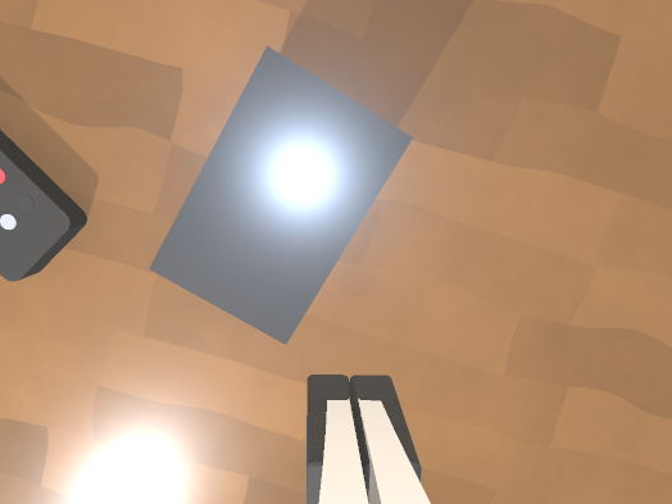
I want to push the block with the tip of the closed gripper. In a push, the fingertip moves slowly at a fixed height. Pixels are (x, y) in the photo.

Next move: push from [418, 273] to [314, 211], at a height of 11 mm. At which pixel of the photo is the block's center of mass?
[282, 199]

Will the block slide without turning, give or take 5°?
Yes
